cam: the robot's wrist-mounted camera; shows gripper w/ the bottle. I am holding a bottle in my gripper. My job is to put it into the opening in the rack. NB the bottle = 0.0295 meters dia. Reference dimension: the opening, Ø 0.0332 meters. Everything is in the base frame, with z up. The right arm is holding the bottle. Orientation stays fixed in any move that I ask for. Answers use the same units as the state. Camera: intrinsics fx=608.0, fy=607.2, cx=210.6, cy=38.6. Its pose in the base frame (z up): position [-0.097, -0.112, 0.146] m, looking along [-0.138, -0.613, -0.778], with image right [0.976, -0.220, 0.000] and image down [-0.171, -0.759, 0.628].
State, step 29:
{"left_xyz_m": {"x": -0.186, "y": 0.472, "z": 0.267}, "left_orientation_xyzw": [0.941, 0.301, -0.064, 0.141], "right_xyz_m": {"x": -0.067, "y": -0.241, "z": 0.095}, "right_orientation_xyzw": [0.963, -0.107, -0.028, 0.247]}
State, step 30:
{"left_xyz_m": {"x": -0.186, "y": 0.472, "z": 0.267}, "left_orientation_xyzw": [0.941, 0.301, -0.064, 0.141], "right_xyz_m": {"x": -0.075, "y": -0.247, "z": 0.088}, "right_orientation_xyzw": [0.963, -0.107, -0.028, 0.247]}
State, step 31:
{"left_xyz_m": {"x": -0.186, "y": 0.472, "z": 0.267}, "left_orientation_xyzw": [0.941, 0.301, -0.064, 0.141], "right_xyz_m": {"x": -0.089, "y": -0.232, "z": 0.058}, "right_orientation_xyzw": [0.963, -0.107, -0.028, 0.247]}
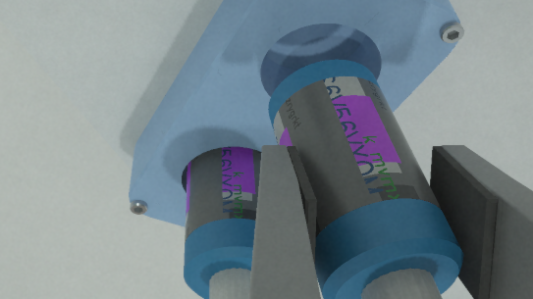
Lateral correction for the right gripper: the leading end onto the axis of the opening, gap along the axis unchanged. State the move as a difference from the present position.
{"x": 0.001, "y": 0.001, "z": 0.000}
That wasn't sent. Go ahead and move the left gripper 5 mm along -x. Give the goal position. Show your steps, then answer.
Now at {"x": -0.186, "y": 0.472, "z": 0.267}
Move by {"x": -0.005, "y": 0.000, "z": 0.000}
x: -0.186 - 0.005 = -0.191
y: 0.472 + 0.000 = 0.472
z: 0.267 + 0.000 = 0.267
So: {"x": -0.191, "y": 0.472, "z": 0.267}
